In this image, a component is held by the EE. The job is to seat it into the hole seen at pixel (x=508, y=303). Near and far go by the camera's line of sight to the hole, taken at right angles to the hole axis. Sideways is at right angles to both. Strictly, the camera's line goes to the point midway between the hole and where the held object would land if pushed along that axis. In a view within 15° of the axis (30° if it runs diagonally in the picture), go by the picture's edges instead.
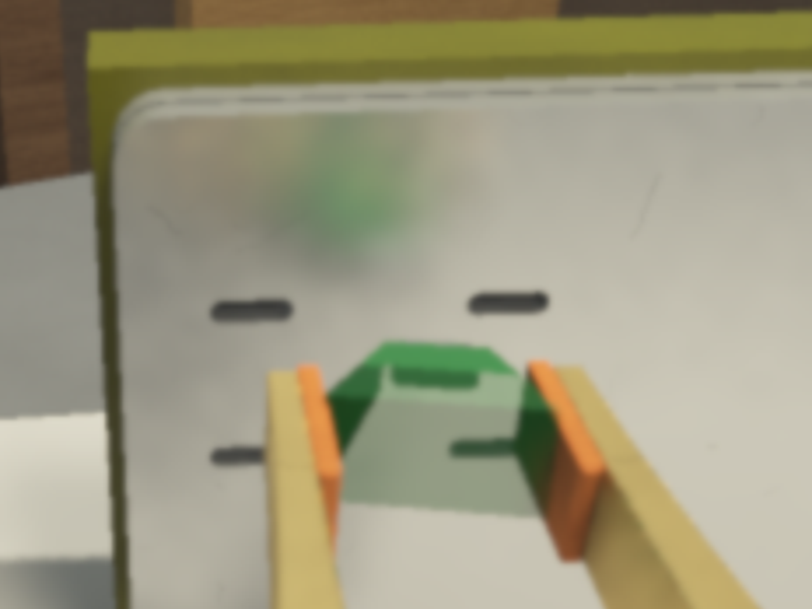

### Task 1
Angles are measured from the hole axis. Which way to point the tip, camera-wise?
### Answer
Toward the camera.

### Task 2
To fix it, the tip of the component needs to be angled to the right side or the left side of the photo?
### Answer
It needs to be angled to the left side.

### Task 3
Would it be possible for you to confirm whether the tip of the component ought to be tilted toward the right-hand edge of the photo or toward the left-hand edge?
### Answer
It ought to be tilted toward the left-hand edge.

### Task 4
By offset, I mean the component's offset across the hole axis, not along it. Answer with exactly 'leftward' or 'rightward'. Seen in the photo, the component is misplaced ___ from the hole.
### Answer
leftward

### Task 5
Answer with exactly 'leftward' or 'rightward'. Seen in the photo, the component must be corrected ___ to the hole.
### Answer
rightward

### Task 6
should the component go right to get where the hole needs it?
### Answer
yes
